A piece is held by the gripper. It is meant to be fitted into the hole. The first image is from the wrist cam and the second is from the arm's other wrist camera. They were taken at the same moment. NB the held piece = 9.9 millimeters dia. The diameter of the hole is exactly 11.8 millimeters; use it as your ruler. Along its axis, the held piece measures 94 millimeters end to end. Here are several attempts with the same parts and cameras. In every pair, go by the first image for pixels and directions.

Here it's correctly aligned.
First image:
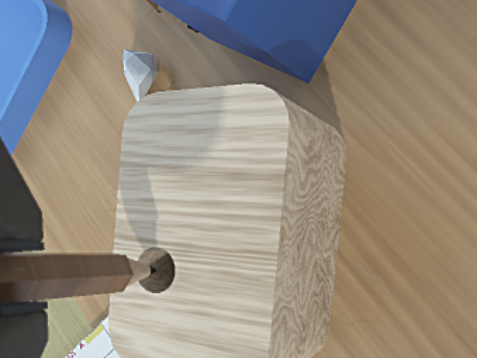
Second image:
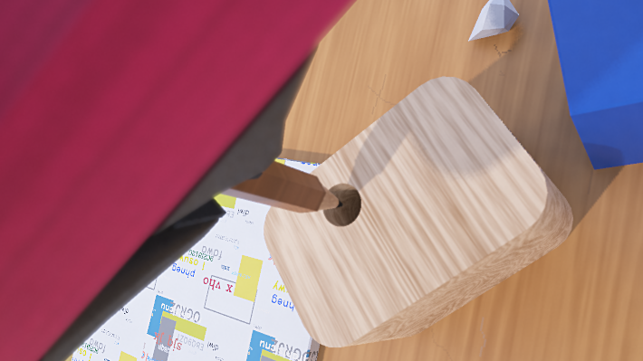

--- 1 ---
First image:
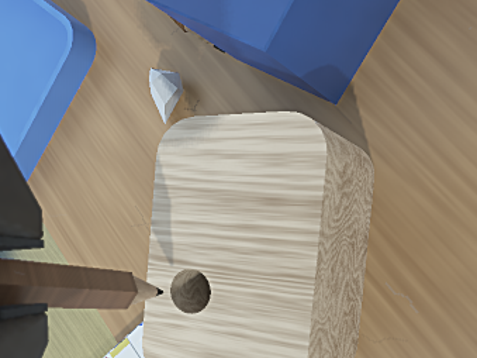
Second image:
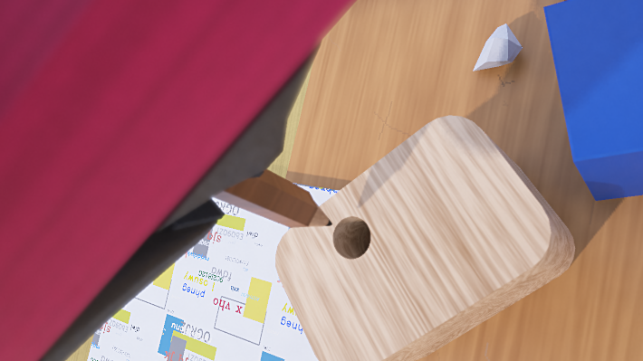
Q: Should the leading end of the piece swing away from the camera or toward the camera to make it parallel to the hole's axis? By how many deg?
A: away, 1.7 degrees
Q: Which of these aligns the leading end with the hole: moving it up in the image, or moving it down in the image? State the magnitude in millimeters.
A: down, 1 mm
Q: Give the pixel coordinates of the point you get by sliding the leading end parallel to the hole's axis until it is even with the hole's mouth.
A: (178, 290)

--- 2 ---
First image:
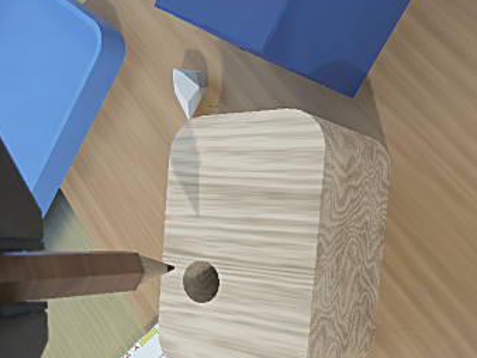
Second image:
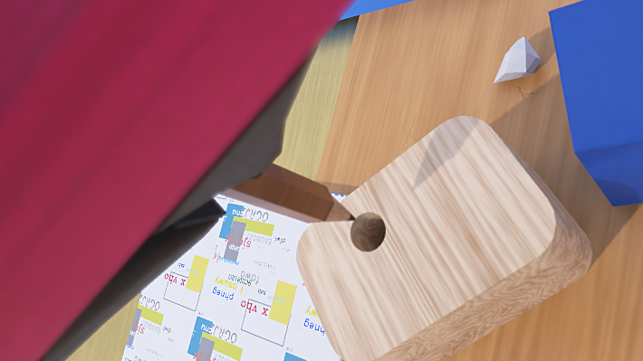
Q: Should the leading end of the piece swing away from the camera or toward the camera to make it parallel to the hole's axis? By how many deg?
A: 0.0 degrees
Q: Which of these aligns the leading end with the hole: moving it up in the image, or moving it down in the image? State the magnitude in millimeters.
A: down, 4 mm
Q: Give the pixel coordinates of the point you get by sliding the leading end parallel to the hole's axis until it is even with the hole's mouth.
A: (210, 265)

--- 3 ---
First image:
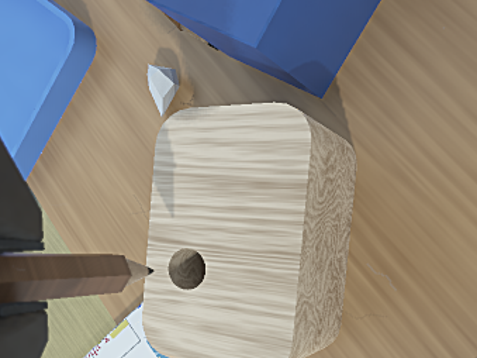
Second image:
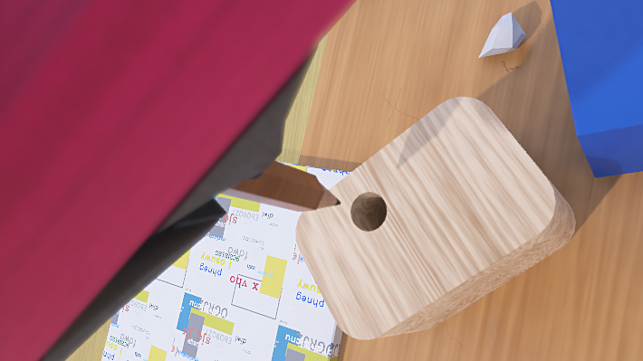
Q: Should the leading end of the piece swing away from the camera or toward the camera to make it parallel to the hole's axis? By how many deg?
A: toward, 0.2 degrees
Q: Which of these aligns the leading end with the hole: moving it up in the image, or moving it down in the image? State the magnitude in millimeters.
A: 0 mm
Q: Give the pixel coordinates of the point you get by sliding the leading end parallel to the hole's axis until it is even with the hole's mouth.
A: (186, 269)
